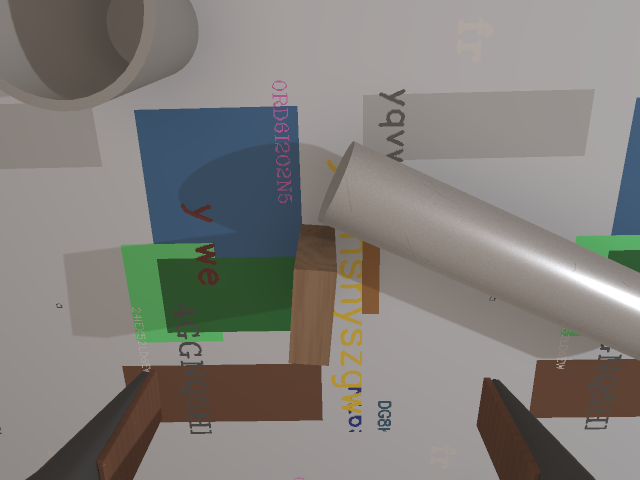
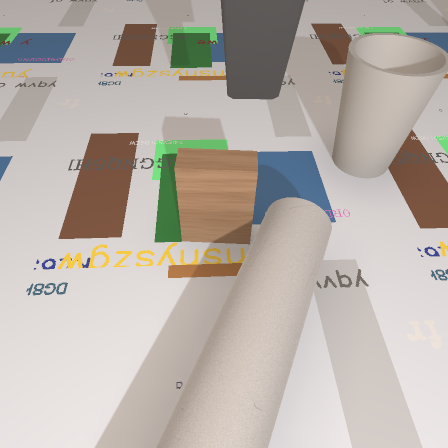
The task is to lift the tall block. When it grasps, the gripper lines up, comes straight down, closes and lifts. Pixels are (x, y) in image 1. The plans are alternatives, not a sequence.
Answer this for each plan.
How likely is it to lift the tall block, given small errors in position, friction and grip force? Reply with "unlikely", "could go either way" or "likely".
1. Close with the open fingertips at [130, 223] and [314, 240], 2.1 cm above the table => unlikely
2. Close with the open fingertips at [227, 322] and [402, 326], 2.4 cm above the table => likely
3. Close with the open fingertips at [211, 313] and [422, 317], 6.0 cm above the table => likely
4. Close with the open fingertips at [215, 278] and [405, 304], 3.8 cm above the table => likely
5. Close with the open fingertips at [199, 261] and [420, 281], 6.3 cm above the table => could go either way
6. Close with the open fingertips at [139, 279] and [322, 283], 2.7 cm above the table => unlikely
